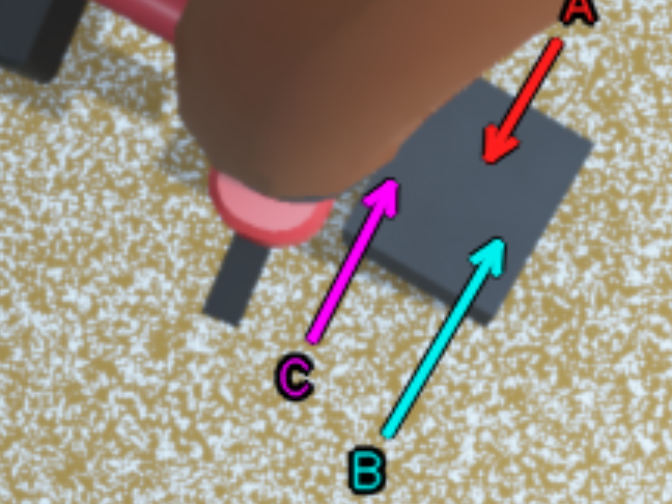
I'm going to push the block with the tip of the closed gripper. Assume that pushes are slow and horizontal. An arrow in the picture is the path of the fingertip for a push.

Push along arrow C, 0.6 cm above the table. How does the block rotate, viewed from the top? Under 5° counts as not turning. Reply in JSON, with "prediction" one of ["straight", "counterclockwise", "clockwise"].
{"prediction": "clockwise"}
